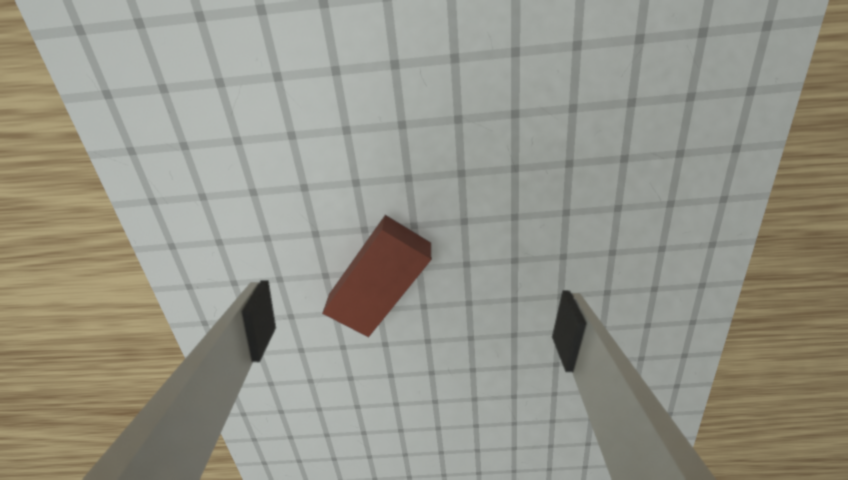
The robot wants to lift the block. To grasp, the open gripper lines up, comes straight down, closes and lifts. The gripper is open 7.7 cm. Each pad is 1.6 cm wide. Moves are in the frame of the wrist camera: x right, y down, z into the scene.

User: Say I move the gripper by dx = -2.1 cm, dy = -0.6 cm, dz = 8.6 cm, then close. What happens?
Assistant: It's held firmly, and lifts cleanly.
